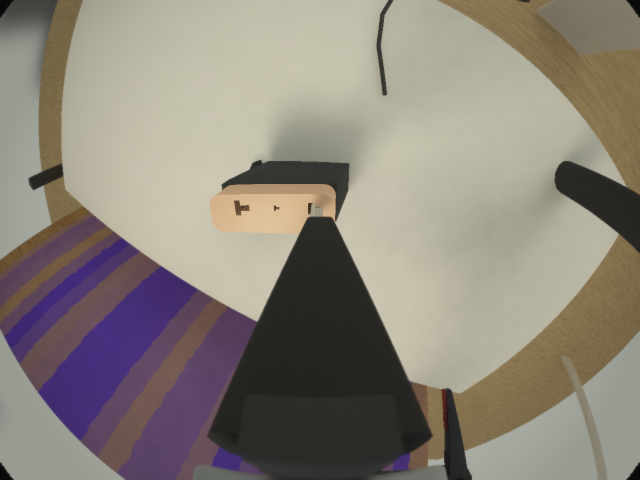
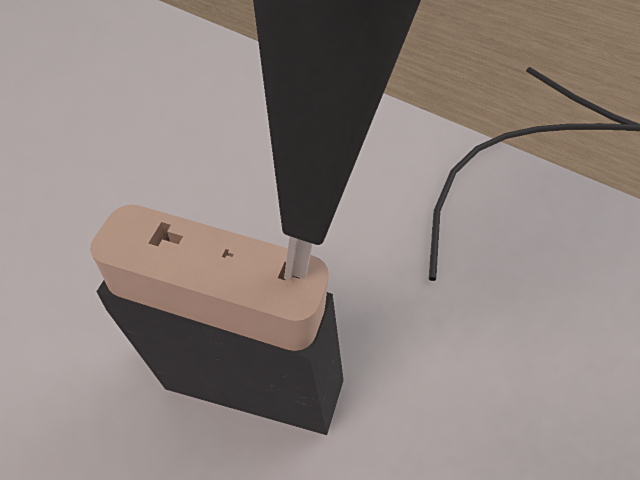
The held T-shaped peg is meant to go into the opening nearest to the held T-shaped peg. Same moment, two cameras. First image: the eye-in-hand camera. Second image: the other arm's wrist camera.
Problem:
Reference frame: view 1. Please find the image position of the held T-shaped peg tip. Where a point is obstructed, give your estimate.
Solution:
[317, 209]
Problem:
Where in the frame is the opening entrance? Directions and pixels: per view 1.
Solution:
[313, 208]
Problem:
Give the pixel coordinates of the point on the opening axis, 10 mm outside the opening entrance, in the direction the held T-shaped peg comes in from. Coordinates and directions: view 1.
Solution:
[312, 213]
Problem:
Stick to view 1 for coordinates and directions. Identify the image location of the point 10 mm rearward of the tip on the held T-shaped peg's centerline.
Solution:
[317, 214]
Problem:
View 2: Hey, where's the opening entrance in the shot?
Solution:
[291, 272]
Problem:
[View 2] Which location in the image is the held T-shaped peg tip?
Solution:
[296, 273]
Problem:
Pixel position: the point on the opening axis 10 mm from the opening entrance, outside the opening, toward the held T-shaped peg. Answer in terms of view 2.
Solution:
[291, 260]
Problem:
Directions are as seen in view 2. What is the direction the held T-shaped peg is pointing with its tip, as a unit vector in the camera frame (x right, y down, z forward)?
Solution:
[-0.12, 0.56, 0.82]
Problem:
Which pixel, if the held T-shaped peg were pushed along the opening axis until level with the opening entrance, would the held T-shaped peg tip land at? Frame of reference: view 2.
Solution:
[296, 274]
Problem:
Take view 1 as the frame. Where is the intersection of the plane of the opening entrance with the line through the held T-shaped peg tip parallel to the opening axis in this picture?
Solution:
[317, 209]
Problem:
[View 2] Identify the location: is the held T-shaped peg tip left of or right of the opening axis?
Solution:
Right
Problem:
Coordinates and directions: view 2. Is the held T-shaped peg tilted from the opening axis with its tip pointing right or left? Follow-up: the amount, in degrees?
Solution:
Left, 4°
